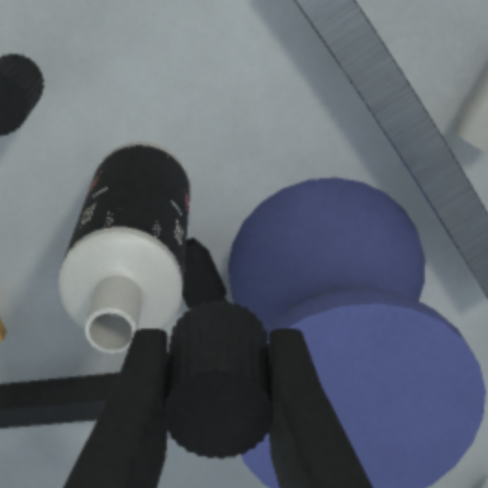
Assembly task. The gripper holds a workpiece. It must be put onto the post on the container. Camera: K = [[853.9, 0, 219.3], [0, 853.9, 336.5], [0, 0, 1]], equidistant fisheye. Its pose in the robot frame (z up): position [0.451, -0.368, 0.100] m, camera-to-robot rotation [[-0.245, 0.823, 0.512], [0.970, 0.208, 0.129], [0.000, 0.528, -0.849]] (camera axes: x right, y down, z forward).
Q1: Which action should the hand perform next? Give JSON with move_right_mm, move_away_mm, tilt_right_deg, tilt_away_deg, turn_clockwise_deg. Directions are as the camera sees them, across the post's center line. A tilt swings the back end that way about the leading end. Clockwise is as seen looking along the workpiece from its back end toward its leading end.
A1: {"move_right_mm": -24.5, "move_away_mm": 16.5, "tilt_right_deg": 0, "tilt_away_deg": 0, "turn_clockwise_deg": 0}
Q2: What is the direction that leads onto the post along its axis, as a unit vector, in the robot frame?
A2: [0.00, 0.00, -1.00]
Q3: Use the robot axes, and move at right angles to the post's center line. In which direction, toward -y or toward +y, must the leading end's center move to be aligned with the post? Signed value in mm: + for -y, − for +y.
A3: 22.4
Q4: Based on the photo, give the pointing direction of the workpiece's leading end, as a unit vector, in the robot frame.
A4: [0.00, 0.01, -1.00]
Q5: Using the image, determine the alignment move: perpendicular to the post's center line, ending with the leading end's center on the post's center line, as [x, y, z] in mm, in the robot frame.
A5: [19.2, -22.4, 0.0]
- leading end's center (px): (218, 343)
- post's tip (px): (110, 331)
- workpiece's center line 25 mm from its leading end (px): (218, 415)
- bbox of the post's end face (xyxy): [84, 308, 137, 353]
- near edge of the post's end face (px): (112, 309)
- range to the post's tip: 20.9 cm
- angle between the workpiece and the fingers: 0°
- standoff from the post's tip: 26.0 mm
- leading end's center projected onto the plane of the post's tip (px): (219, 284)
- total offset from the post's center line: 29.5 mm
